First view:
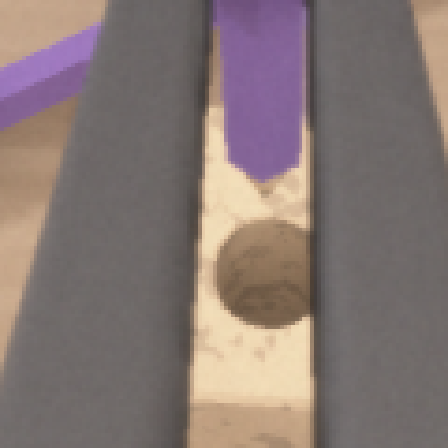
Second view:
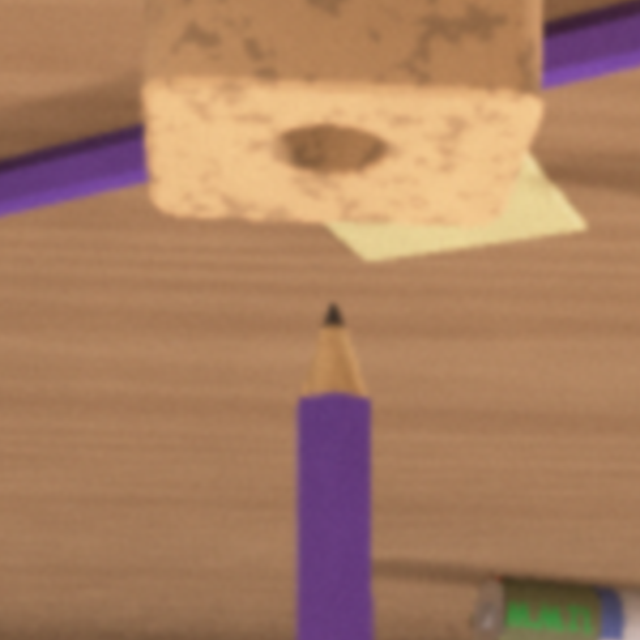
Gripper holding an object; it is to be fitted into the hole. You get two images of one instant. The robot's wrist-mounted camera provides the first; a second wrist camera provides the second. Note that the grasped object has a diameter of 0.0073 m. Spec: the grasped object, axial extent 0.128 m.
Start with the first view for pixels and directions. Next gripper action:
It's lined up and straight, so guide it straight in.
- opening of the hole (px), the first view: (271, 271)
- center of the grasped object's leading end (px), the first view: (265, 193)
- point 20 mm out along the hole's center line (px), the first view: (275, 167)
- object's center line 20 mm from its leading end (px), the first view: (264, 82)
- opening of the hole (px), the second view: (327, 151)
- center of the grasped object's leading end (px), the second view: (333, 305)
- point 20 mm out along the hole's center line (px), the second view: (323, 361)
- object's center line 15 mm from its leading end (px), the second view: (333, 466)
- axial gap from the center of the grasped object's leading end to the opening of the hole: 14.6 mm
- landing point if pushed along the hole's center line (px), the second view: (336, 153)
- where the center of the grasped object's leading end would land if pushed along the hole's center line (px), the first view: (263, 267)

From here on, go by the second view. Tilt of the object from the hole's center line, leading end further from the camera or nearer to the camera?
further
